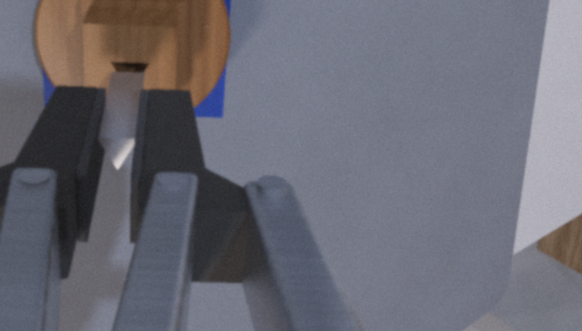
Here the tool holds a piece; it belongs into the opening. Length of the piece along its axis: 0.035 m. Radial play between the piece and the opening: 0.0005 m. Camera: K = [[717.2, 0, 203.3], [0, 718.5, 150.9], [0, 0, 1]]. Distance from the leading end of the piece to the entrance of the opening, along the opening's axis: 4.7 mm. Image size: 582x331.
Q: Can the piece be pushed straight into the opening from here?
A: Yes. It's lined up and straight, so push it straight in.
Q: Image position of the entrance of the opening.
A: x=130, y=73
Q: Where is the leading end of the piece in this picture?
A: x=128, y=81
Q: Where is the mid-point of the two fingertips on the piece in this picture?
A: x=123, y=116
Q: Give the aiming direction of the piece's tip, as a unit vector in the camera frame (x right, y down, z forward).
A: [-0.04, -0.45, 0.89]
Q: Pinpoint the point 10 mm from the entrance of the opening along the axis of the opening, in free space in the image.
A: x=127, y=89
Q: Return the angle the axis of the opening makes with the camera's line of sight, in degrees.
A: 21
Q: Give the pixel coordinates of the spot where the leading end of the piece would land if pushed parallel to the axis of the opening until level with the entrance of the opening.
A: x=129, y=73
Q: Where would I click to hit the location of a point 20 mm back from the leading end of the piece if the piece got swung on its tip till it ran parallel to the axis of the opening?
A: x=122, y=116
